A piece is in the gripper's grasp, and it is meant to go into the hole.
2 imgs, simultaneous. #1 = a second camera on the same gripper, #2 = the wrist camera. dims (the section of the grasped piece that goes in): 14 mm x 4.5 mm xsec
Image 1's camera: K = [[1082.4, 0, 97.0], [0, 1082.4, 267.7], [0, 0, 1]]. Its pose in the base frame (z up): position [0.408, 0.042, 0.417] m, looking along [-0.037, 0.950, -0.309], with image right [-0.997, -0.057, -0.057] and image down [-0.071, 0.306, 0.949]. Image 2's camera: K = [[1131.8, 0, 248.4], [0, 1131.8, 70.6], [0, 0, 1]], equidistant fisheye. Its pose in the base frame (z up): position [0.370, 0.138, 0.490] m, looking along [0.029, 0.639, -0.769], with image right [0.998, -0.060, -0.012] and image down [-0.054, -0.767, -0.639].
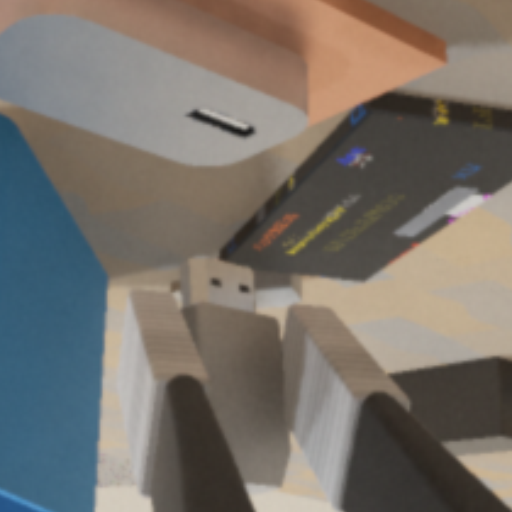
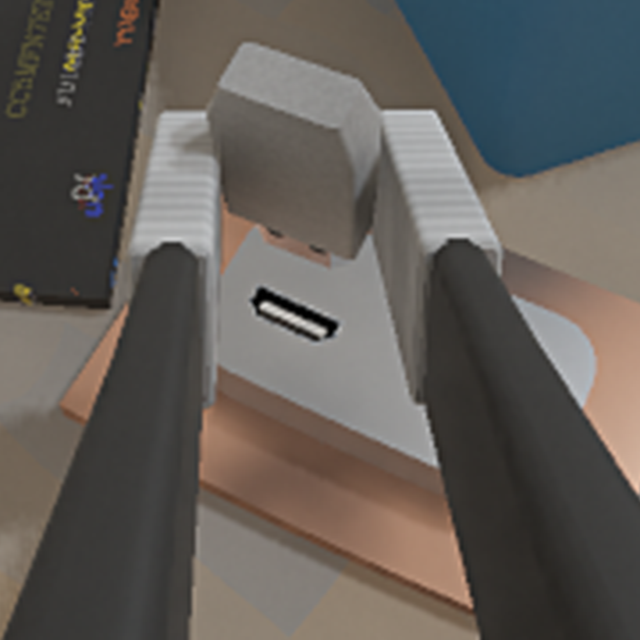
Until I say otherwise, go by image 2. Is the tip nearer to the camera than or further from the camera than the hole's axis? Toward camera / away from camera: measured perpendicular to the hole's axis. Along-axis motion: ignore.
Nearer
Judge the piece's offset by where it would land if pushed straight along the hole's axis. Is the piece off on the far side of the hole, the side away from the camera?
No
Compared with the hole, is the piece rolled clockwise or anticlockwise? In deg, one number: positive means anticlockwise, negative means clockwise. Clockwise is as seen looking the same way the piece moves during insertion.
2
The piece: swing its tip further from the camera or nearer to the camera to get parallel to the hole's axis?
Nearer
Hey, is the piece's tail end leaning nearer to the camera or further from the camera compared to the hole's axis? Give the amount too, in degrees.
Nearer, 5°
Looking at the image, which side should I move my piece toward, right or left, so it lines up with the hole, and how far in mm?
Left, 1.2 mm
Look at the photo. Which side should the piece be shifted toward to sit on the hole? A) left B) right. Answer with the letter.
A
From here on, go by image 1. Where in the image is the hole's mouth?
x=224, y=122
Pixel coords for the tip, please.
x=219, y=266
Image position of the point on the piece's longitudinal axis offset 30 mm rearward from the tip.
x=232, y=440
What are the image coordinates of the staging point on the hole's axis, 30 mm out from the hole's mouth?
x=220, y=280
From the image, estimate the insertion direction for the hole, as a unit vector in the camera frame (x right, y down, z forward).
[0.06, -0.95, 0.31]
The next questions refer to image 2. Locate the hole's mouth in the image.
x=292, y=316
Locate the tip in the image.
x=305, y=242
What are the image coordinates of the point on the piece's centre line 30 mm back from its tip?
x=293, y=122
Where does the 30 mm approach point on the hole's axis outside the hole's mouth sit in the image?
x=297, y=214
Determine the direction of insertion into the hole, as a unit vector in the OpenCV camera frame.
[0.01, 0.64, 0.77]
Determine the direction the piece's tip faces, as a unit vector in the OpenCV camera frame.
[0.09, 0.58, 0.81]
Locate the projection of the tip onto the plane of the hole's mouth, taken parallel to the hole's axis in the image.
x=299, y=337
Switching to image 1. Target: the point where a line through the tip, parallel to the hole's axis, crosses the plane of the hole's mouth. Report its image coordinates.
x=223, y=113
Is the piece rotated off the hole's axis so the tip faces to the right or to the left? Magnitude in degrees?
Left, 5°
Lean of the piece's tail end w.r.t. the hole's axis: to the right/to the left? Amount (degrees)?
Right, 5°
